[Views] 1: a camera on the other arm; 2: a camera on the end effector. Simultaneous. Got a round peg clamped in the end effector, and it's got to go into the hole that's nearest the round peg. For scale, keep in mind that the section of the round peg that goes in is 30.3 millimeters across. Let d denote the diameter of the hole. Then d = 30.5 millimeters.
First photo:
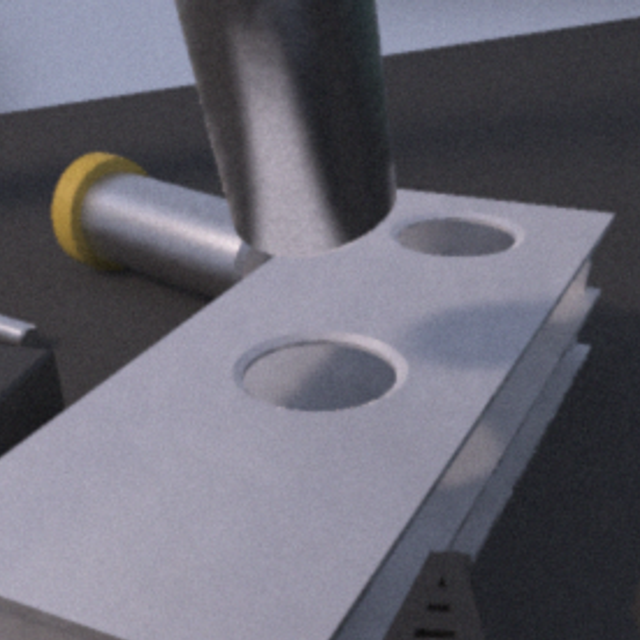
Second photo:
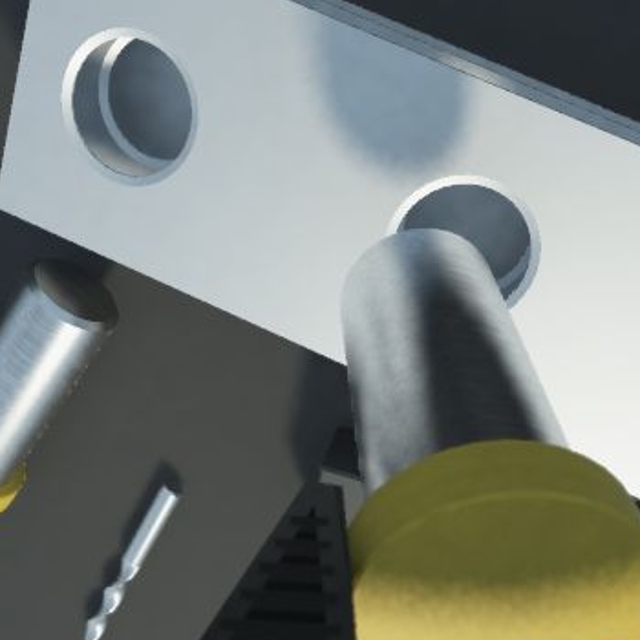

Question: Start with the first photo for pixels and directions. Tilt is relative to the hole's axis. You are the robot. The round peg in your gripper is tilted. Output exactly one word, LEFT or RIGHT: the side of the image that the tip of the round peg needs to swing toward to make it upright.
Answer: LEFT
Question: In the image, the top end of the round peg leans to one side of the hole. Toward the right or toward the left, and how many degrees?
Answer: Toward the left, 9°
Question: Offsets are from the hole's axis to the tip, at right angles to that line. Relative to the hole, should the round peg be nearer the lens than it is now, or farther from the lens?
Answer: Nearer
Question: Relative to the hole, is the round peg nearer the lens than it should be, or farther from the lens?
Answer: Farther
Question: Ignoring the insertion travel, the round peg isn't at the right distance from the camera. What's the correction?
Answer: Bring it closer to the camera.
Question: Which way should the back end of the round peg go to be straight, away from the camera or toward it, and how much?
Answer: Away from the camera, 14 degrees.
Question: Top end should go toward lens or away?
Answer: away
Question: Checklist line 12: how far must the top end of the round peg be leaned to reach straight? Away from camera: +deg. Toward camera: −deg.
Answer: 14°
